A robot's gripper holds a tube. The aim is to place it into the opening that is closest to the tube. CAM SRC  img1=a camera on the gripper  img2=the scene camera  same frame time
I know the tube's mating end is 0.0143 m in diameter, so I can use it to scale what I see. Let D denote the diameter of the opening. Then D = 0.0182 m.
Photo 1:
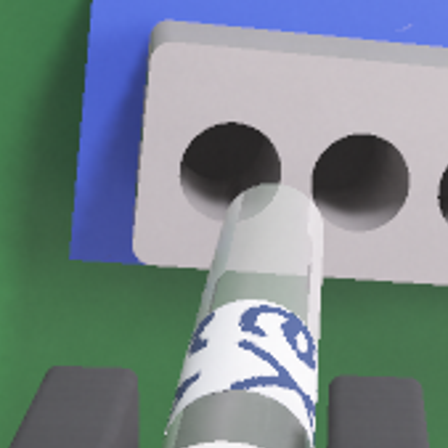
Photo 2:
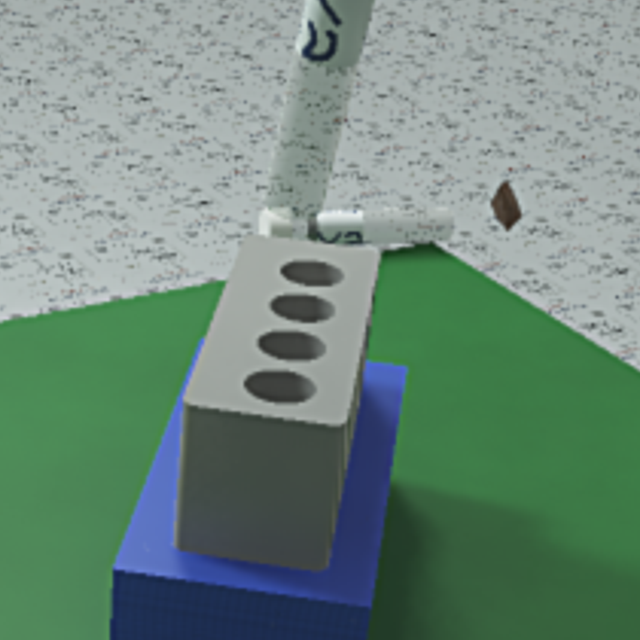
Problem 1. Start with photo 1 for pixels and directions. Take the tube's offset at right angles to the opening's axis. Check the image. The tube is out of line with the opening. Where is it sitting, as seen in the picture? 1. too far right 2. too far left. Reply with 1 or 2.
1
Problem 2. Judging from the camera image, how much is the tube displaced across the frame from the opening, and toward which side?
3 mm toward the right
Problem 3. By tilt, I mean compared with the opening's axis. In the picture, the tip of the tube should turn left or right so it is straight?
left
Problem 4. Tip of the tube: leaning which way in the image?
Right
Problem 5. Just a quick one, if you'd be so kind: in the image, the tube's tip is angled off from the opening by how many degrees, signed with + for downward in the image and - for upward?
-6°
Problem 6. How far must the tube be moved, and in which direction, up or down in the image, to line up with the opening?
2 mm down
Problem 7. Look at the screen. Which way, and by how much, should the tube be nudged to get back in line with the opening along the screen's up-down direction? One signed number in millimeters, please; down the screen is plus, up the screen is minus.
+2 mm
